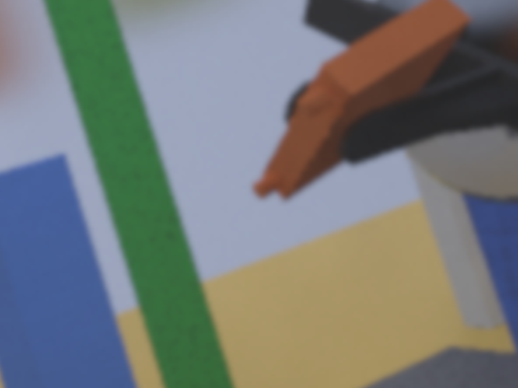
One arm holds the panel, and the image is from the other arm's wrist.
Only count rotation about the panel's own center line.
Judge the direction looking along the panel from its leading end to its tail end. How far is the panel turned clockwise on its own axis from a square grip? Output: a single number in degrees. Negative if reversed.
23.6
